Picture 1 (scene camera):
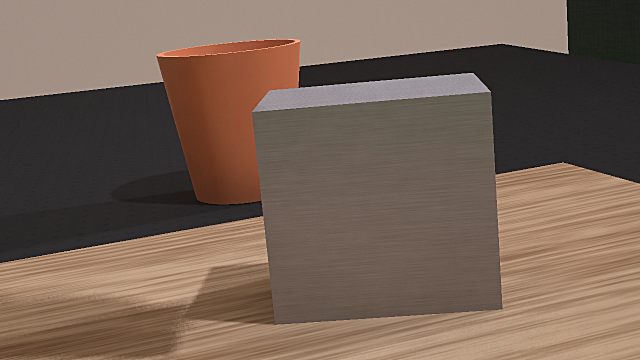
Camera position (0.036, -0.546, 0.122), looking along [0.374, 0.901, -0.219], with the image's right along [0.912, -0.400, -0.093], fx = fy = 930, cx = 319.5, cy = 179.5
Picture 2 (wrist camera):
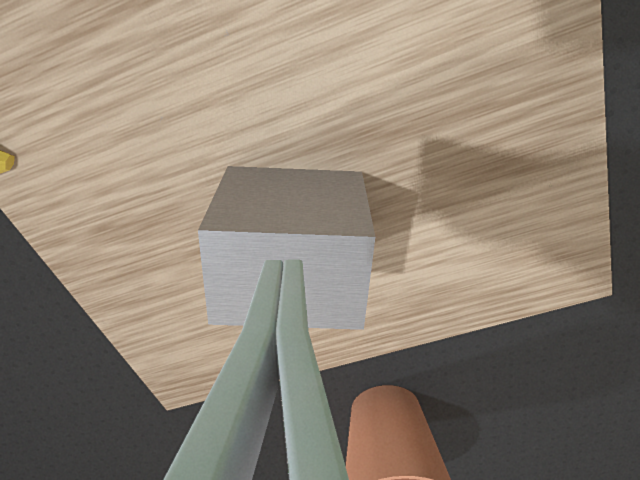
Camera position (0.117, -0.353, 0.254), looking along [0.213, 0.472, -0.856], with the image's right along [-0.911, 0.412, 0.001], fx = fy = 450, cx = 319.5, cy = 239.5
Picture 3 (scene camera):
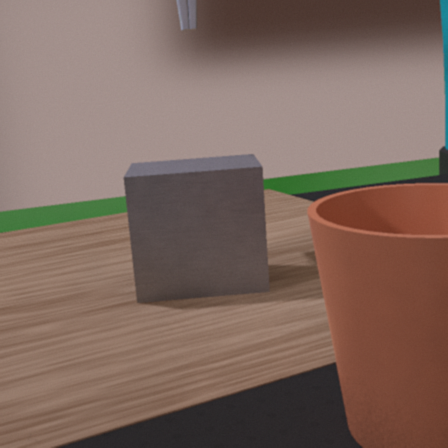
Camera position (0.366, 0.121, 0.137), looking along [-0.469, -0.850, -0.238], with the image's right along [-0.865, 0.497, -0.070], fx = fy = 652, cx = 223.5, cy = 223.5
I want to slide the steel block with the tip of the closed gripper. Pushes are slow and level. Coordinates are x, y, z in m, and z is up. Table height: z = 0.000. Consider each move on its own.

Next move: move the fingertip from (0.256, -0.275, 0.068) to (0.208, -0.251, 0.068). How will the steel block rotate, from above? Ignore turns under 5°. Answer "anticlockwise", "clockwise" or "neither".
neither

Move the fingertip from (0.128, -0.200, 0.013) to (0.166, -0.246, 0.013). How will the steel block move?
It slides, and turns counterclockwise by about 15° (seen from above).

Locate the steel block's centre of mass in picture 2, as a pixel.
(291, 242)

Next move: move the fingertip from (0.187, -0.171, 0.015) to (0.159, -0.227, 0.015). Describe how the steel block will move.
It slides, and turns counterclockwise by about 35° (seen from above).

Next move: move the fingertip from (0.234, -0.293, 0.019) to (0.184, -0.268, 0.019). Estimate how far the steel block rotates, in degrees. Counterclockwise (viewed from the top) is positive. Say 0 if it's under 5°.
-28

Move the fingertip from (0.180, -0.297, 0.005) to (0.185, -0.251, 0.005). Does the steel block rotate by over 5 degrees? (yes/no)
no

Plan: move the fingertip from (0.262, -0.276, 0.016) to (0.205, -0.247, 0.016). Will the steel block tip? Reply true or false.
false

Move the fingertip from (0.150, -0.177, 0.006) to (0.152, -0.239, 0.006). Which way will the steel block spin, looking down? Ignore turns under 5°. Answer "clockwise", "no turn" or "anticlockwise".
anticlockwise

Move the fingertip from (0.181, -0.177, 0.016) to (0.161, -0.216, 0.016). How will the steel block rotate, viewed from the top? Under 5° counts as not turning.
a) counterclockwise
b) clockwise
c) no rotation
a

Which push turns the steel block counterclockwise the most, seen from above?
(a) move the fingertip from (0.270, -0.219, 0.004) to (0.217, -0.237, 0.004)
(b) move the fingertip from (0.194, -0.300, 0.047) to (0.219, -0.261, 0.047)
(b)

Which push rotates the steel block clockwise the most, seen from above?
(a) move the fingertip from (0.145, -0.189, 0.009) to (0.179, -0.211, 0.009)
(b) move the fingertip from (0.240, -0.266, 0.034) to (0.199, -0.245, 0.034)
(a)
